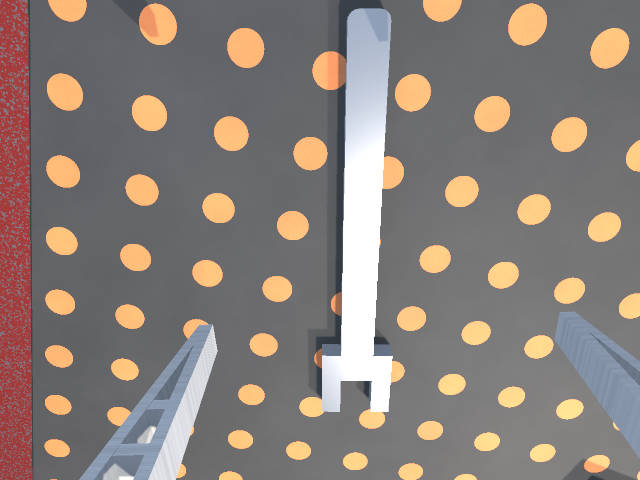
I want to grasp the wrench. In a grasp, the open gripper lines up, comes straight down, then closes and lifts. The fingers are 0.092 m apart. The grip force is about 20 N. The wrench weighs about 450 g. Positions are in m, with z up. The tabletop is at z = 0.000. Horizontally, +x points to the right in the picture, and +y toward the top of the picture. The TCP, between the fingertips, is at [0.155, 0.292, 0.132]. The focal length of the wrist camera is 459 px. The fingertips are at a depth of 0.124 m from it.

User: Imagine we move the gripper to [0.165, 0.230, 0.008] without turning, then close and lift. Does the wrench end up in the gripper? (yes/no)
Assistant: yes

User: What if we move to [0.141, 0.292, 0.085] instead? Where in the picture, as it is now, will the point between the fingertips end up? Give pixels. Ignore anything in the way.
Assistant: [330, 255]
